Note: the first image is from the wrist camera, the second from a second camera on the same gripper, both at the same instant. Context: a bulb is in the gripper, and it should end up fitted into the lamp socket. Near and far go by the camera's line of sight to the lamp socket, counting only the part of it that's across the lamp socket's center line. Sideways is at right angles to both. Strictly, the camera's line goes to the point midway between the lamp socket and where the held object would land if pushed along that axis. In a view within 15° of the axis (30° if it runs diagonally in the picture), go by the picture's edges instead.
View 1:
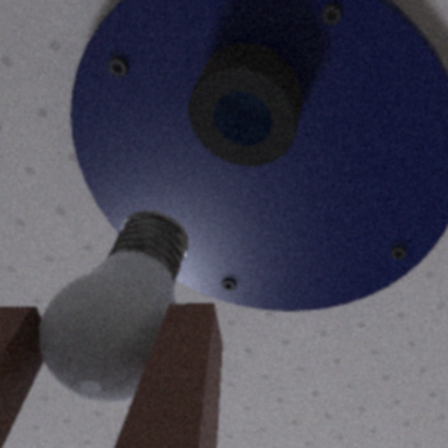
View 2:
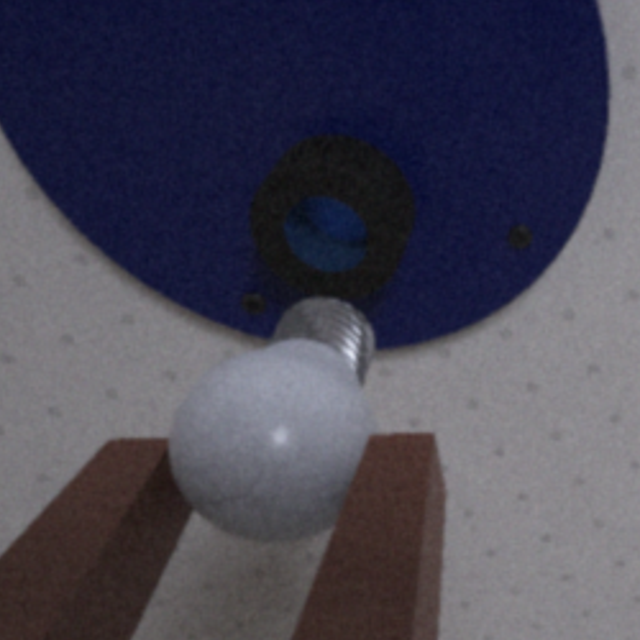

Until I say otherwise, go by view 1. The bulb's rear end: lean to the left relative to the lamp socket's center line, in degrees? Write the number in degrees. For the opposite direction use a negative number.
0

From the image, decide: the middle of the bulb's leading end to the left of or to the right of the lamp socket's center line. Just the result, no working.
left

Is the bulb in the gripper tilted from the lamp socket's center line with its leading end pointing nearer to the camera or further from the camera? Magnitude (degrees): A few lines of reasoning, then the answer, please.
Leading end at (156, 235)
30 mm back along its center line: (102, 360)
If it were straight, that would be at (106, 352)
The difference has a component of 8.8 px further from the camera
At about 4.43 px/mm, that's 8.8 / 4.43 = 2.0 mm
Its rear end leans asin(2.0 / 30) = 4° that way, so its leading end points nearer to the camera
Answer: 4° nearer

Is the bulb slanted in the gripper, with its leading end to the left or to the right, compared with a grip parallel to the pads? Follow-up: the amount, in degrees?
4° right

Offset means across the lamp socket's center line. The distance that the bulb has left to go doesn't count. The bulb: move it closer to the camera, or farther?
Closer

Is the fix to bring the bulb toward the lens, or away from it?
Toward the lens, 7.6 mm.

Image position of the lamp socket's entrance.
(243, 119)

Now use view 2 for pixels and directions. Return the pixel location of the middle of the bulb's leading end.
(328, 338)

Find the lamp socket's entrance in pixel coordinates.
(326, 235)

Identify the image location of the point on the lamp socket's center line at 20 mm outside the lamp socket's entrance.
(294, 293)

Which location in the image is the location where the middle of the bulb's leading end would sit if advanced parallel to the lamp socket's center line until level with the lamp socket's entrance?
(385, 213)

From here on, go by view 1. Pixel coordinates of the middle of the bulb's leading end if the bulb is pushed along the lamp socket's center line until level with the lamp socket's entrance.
(200, 133)

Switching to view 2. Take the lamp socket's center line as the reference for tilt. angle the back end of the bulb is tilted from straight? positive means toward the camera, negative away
+4°

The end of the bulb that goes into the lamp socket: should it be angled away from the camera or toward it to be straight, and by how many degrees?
Toward the camera, 4°
